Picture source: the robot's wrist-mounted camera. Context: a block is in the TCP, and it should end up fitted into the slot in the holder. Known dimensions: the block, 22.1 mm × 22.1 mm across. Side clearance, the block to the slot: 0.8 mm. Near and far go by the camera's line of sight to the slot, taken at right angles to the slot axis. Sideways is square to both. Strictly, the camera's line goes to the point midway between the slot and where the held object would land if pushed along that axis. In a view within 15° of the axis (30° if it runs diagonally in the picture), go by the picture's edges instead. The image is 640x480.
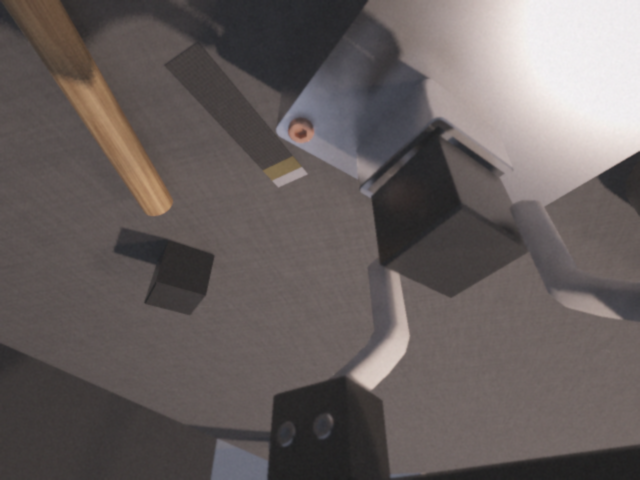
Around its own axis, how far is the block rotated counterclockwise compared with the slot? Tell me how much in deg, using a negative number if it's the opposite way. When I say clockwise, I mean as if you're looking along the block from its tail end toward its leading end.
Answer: 0
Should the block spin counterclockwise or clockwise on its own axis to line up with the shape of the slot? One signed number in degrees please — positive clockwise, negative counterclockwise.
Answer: 0
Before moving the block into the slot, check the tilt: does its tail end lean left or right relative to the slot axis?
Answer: right
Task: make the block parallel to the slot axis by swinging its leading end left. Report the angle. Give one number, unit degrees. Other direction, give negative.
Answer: -2
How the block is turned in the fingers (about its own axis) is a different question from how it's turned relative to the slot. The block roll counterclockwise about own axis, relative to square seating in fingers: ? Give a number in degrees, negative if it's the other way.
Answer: 21
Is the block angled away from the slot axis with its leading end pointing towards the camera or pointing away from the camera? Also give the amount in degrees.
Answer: 3° away
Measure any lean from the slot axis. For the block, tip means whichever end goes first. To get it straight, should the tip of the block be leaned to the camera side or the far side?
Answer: Lean it 3° to the camera side.
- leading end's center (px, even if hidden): (433, 185)
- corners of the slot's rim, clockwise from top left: (366, 189), (437, 125), (505, 173), (431, 224)
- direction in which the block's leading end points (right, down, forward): [0.00, -0.74, 0.67]
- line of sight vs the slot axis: 46°
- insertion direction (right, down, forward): [0.01, -0.79, 0.62]
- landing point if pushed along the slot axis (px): (433, 182)
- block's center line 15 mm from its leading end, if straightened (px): (445, 232)
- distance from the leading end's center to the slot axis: 0.000 m
